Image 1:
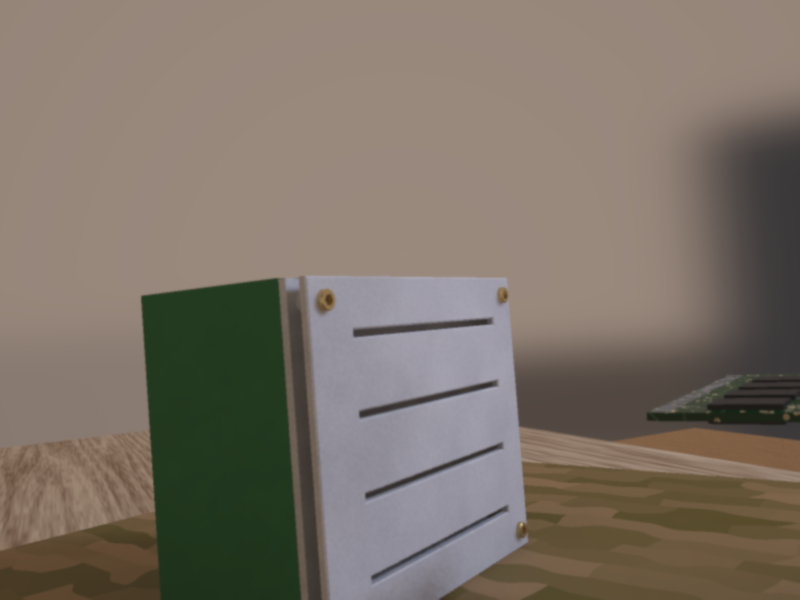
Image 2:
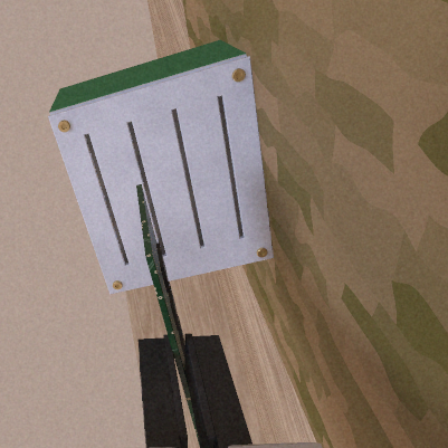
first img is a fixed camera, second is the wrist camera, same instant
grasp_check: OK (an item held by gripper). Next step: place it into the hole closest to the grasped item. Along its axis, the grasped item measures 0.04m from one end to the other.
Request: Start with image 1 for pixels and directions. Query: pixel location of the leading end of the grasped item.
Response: (693, 394)

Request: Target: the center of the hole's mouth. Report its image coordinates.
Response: (438, 397)

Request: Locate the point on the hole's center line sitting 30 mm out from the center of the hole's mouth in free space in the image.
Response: (541, 396)

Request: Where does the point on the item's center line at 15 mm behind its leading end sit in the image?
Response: (767, 393)

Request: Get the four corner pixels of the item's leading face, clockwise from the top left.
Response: (648, 411), (726, 376), (726, 382), (648, 420)

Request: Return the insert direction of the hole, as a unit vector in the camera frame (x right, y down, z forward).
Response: [-0.82, 0.08, 0.56]

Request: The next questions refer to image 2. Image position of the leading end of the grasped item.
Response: (163, 277)

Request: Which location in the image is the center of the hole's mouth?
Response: (148, 194)

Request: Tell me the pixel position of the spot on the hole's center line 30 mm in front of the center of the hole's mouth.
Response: (154, 225)

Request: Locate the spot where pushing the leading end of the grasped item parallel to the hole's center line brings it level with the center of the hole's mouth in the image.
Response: (148, 194)

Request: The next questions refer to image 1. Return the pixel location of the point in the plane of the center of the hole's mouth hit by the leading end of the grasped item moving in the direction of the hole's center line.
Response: (438, 397)

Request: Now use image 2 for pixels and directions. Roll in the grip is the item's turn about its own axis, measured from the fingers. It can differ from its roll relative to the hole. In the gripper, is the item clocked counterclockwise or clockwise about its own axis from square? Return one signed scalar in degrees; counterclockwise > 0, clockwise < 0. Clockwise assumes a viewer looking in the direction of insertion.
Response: 11.4

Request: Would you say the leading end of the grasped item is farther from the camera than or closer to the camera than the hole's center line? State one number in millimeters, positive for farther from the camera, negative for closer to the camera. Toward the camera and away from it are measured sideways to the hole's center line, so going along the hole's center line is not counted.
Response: 0.0

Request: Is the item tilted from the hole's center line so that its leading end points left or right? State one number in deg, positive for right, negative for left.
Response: 0.0

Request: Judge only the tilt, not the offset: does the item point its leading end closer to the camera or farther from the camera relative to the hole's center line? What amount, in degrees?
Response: 0.0 deg
